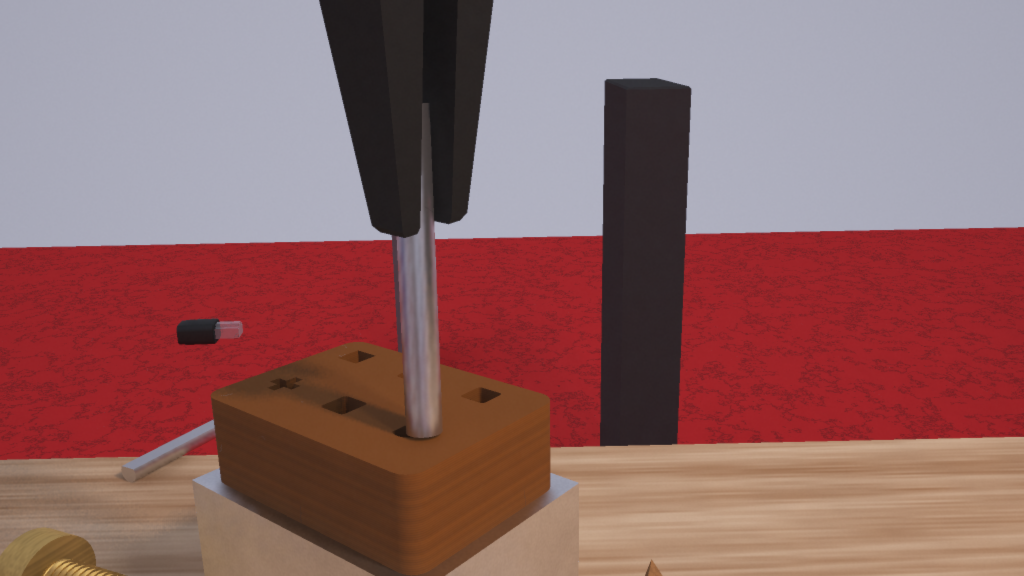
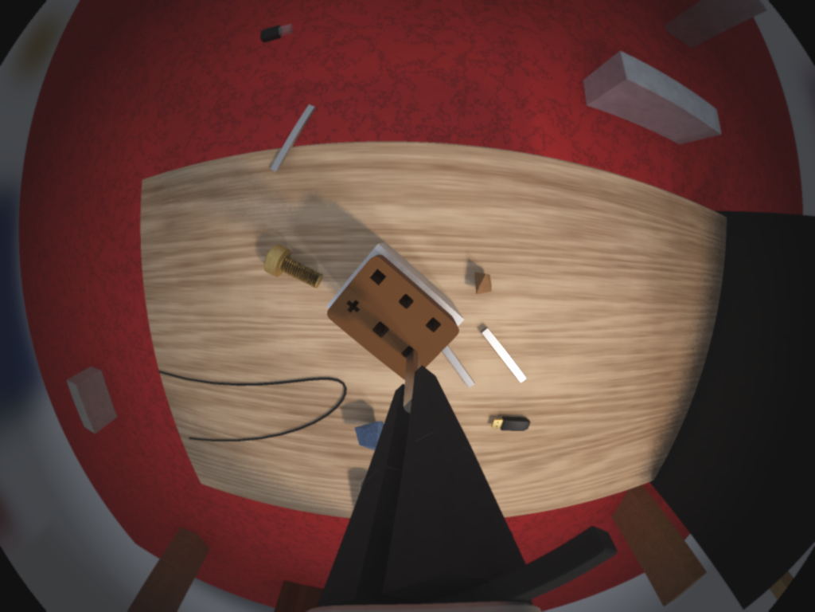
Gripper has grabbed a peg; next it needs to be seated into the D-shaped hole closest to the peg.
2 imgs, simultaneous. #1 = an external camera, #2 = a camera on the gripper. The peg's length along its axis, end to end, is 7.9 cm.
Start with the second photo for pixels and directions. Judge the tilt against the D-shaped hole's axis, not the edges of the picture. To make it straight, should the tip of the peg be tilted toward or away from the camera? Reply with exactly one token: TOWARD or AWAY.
TOWARD
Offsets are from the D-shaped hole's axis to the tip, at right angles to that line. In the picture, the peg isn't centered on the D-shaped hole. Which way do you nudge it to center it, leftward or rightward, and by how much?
Leftward, 3 mm
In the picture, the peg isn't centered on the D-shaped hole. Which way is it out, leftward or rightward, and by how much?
Rightward, 3 mm
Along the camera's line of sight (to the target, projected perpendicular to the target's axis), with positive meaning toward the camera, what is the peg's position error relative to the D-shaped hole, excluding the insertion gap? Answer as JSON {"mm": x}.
{"mm": -3}
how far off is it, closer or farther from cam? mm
farther, 3 mm
